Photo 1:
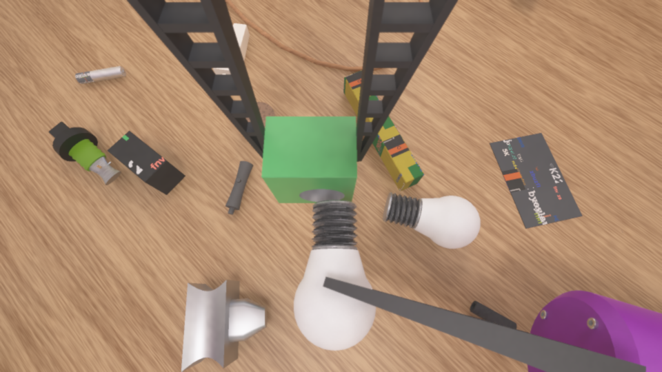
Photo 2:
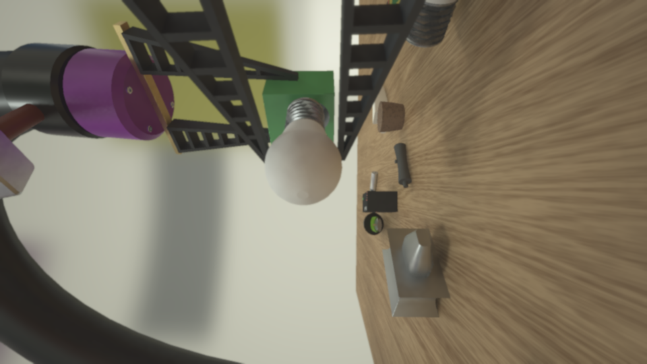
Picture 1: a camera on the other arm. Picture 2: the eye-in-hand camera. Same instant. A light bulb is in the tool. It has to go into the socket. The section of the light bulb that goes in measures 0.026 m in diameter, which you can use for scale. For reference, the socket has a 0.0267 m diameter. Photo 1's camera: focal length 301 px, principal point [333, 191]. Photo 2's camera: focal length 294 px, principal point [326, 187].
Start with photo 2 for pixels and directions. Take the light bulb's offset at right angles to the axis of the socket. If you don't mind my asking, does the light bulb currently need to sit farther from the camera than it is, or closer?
farther
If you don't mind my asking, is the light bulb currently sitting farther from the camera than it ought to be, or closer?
closer
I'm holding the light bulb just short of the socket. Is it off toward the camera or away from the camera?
It's off toward the camera.
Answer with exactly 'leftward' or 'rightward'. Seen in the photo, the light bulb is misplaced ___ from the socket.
leftward
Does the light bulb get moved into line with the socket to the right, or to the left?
right
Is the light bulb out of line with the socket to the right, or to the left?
left
